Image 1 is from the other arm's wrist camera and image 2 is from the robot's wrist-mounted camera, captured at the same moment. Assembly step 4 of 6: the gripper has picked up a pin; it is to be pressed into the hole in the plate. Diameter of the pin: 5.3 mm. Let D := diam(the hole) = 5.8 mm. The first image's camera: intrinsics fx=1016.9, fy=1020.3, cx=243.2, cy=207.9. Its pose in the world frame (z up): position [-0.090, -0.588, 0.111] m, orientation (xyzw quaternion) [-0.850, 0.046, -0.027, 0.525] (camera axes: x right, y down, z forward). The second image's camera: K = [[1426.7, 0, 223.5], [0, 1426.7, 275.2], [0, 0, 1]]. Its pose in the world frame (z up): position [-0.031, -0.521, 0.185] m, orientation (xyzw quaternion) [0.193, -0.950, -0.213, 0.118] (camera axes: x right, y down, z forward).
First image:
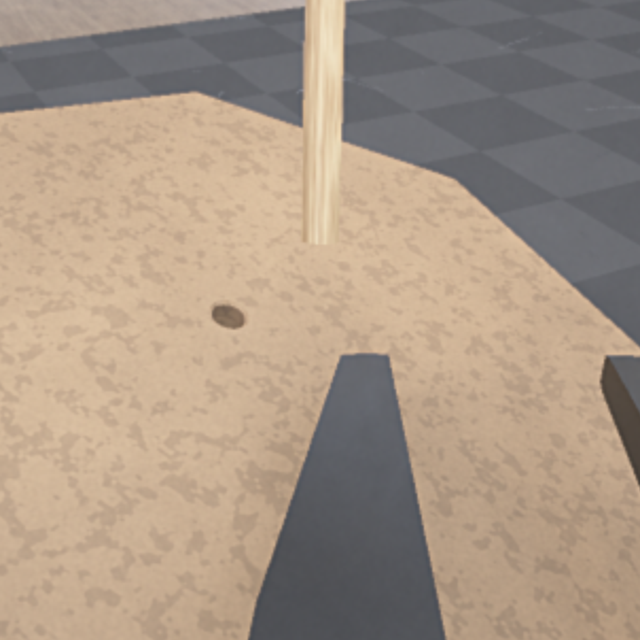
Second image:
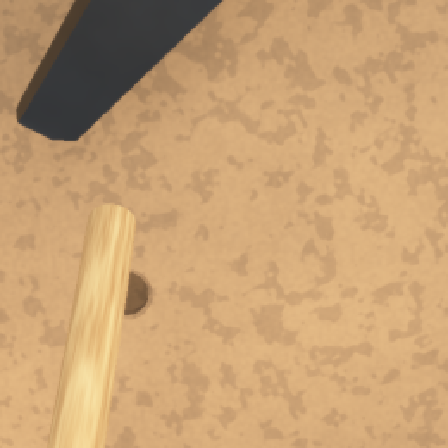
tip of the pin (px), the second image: (112, 222)
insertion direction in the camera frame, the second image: [-0.01, -0.20, 0.98]
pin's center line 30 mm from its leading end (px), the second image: (78, 433)
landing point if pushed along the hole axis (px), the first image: (268, 375)
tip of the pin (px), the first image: (320, 241)
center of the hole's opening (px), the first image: (229, 314)
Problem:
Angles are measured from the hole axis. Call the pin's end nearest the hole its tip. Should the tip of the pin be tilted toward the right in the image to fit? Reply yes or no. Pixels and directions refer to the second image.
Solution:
no
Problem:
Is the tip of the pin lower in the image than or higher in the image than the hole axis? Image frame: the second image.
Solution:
higher
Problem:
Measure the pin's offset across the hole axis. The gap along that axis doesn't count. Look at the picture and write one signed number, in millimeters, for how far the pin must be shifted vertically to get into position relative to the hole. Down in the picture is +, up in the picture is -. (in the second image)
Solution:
+13.9 mm
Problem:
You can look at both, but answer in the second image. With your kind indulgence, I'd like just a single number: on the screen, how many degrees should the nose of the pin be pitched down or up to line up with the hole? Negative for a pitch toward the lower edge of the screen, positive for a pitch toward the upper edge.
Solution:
-32°
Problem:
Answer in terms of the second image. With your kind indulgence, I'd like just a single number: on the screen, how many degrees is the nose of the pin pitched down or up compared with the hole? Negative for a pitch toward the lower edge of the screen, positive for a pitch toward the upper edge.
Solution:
+32°
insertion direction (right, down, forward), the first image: [-0.25, 0.78, 0.57]
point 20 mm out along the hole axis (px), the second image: (115, 330)
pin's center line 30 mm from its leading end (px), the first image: (324, 23)
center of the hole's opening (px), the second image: (126, 294)
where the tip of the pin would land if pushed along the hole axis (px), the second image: (127, 188)
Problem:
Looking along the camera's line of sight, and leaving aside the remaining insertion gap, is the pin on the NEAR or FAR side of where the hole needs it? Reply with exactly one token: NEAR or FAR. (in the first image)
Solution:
NEAR
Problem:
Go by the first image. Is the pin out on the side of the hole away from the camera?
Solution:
No
